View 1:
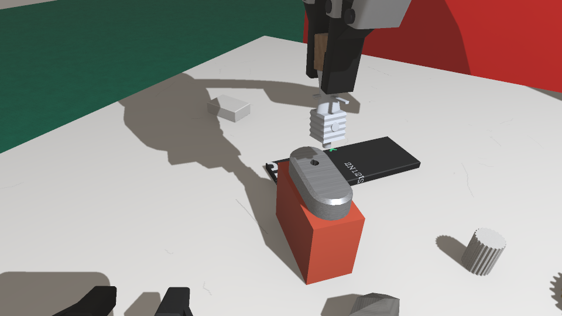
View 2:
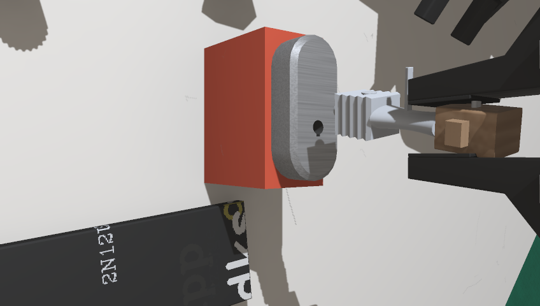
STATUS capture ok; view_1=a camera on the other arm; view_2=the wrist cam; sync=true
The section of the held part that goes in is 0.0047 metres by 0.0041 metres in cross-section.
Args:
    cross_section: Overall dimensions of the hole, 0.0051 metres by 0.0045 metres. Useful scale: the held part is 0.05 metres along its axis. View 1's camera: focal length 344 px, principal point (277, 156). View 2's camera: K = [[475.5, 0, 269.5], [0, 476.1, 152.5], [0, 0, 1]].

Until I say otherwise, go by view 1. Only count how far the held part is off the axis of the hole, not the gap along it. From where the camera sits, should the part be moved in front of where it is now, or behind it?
behind
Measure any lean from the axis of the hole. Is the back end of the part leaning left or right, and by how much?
Left, 5°
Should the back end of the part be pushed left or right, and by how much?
Right, 5°
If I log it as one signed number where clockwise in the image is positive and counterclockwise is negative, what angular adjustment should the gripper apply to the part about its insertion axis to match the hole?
10°
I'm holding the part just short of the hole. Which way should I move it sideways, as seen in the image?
Left.
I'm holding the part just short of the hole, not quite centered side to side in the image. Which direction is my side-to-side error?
Rightward.
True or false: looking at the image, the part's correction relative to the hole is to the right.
False
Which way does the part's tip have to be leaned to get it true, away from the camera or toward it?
Away
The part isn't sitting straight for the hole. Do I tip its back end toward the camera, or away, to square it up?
Toward
